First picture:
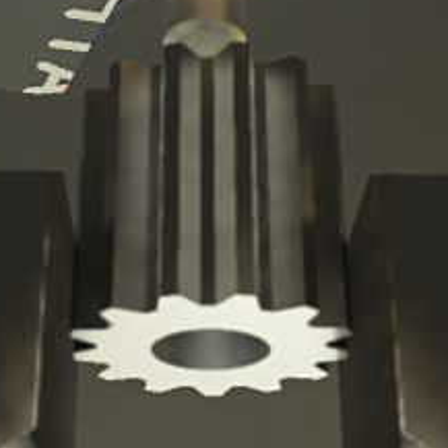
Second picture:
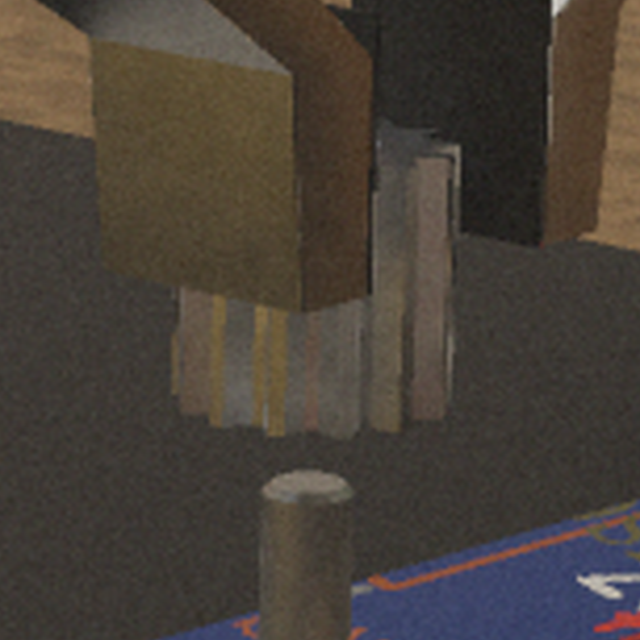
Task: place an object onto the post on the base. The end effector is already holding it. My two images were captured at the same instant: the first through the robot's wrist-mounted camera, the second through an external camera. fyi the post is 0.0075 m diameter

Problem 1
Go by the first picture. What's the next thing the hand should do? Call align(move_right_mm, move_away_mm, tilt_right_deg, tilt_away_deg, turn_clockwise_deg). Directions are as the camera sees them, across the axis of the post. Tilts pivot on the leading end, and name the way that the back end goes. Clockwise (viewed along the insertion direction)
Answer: align(-0.4, 0.5, 0, 0, 0)
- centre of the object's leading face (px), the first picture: (209, 116)
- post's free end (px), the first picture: (204, 51)
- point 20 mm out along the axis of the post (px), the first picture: (205, 253)
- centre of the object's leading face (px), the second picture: (312, 400)
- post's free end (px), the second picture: (308, 482)
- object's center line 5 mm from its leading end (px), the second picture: (314, 340)
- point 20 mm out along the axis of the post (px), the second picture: (315, 244)
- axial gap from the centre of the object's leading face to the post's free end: 7.1 mm
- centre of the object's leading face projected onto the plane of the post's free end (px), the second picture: (310, 484)
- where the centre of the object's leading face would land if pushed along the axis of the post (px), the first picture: (209, 47)
